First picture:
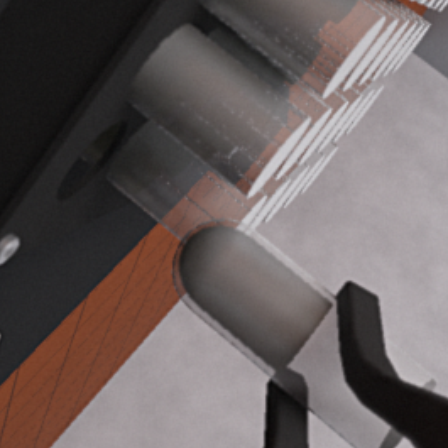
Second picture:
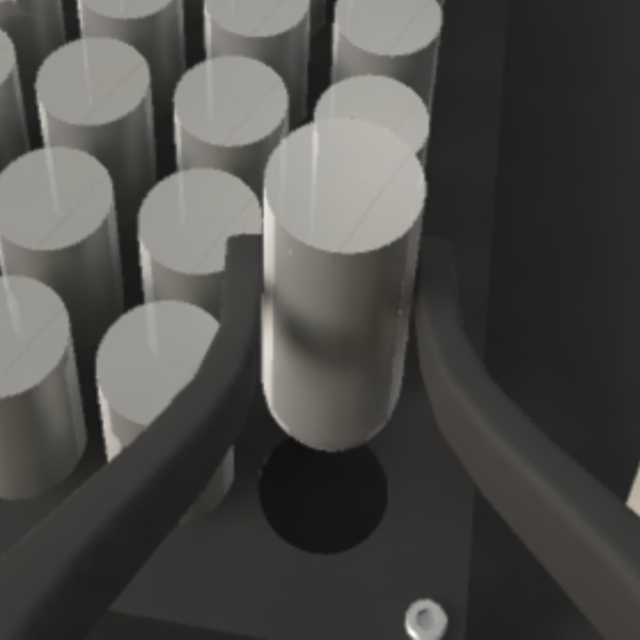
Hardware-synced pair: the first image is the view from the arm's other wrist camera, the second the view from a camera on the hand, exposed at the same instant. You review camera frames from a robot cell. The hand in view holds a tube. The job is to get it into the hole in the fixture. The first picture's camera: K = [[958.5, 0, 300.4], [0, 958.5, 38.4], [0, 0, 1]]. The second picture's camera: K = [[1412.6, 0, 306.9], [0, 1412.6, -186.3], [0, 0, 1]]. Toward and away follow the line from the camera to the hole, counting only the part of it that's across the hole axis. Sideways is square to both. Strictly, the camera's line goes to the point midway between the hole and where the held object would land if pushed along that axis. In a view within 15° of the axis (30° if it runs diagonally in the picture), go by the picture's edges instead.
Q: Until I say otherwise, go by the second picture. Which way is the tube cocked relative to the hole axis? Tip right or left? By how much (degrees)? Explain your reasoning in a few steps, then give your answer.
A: Tip at [329, 409]
50 mm back along its center line: [344, 192]
If it were straight, that would be at [344, 192]
The difference has a component of 0.0 px left
At about 8.61 px/mm, that's 0.0 / 8.61 = 0.0 mm
Its back end leans asin(0.0 / 50) = 0° that way
Answer: 0 degrees
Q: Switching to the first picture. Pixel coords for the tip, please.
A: [184, 237]
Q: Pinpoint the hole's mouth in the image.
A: [92, 160]
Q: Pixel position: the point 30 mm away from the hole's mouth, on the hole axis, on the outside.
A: [212, 260]
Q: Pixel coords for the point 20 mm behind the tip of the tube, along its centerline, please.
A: [267, 306]
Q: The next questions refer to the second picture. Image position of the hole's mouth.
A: [323, 486]
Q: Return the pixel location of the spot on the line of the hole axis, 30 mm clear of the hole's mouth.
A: [330, 382]
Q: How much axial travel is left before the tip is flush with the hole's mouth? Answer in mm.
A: 23.2 mm
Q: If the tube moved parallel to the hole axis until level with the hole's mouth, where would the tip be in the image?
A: [324, 487]
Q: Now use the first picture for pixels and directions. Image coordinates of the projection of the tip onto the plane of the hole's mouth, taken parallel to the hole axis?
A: [92, 161]
